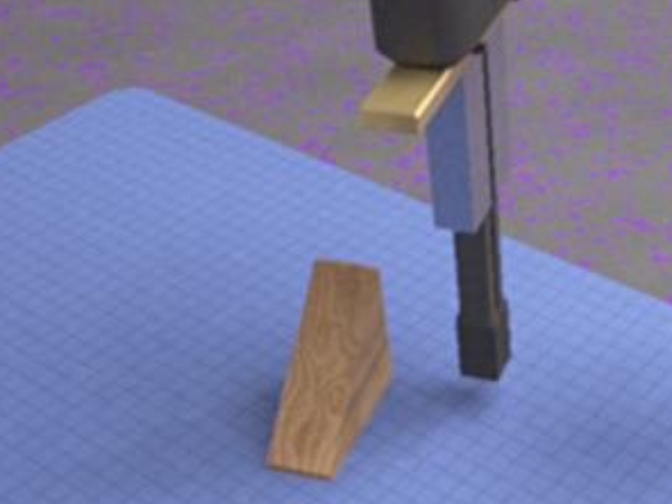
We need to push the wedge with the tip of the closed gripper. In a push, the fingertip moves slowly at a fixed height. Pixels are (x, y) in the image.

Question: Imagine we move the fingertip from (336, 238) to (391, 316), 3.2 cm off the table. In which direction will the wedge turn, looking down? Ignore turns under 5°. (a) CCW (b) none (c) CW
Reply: c
